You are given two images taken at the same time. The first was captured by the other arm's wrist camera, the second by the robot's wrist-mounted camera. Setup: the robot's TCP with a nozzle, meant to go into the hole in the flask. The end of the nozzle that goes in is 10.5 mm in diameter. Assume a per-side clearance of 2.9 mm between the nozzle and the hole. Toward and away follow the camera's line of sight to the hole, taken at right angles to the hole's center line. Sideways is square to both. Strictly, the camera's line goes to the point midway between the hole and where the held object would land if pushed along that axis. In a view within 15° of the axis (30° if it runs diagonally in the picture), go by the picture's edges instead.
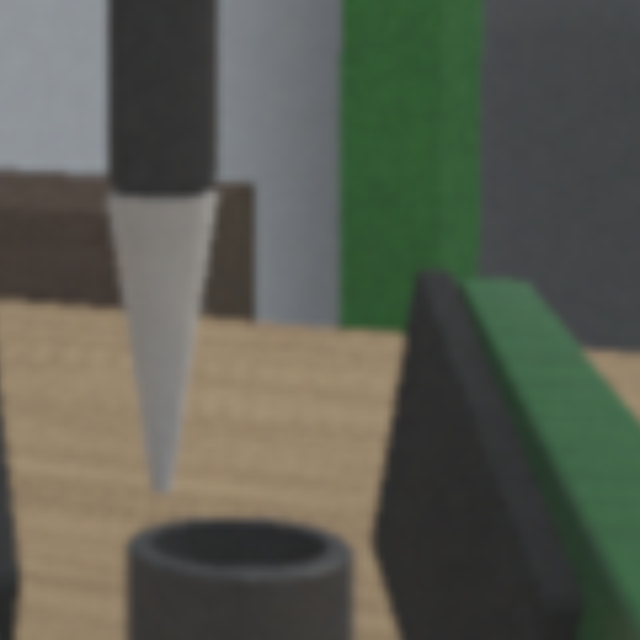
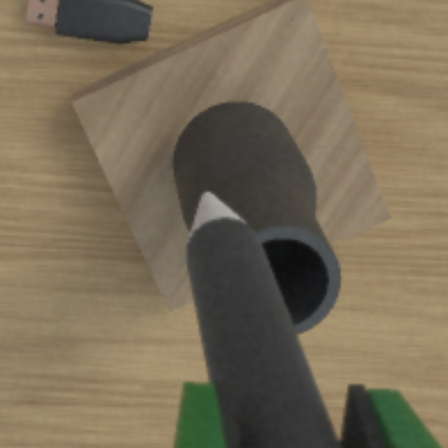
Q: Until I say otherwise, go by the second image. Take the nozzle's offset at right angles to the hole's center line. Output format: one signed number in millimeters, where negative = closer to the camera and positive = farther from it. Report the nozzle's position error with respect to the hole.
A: -18.5
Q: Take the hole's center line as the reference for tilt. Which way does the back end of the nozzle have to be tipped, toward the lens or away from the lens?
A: Away from the lens
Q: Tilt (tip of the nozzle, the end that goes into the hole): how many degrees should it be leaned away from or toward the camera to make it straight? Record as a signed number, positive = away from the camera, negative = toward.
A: -3°
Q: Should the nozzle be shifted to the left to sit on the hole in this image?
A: No
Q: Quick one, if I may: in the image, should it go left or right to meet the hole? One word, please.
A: right
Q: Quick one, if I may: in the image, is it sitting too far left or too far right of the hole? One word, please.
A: left
